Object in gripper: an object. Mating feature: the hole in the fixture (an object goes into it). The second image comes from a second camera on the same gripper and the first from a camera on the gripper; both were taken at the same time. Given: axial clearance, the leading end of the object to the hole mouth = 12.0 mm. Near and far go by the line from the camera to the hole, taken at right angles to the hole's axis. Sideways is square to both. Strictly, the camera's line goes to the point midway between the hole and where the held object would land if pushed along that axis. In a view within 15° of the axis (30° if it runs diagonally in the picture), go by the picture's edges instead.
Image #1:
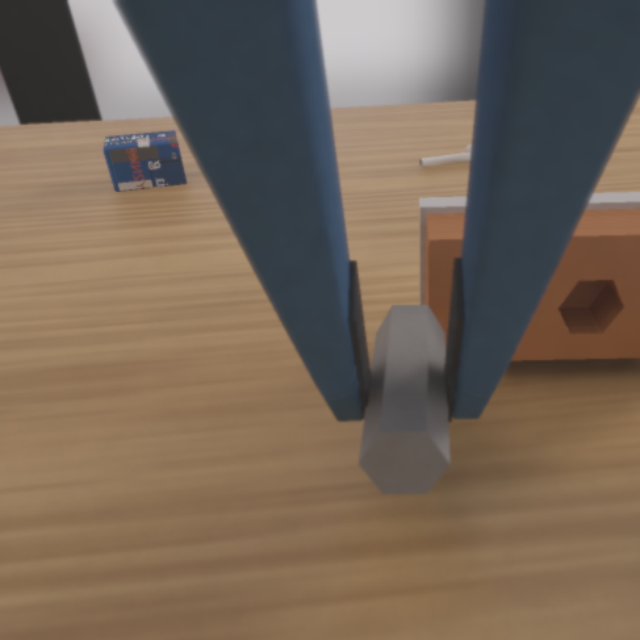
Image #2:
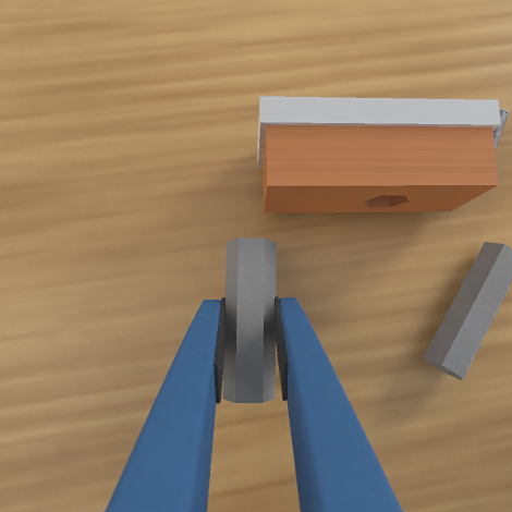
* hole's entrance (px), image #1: (591, 307)
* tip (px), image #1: (410, 332)
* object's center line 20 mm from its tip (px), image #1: (407, 383)
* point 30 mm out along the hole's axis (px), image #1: (628, 378)
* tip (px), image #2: (251, 242)
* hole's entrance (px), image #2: (385, 201)
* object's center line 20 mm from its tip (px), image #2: (250, 311)
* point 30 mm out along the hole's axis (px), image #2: (391, 301)
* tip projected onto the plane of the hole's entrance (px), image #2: (251, 201)
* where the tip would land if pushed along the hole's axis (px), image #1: (409, 307)
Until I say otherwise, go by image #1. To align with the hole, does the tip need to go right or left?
right
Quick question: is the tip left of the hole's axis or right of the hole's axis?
left
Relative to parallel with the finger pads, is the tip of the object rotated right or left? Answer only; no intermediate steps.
right
